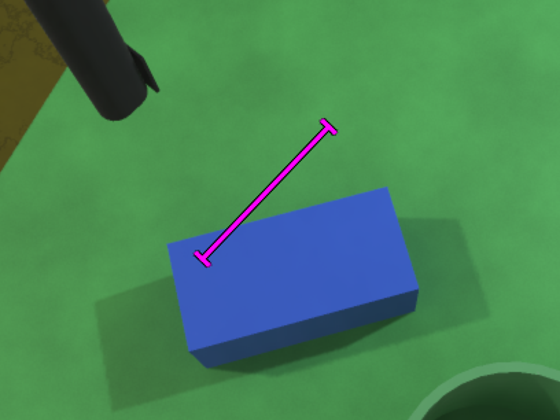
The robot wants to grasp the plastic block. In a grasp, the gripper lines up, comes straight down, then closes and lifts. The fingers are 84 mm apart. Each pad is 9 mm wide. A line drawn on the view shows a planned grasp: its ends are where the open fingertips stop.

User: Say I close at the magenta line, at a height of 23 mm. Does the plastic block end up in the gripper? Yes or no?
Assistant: No
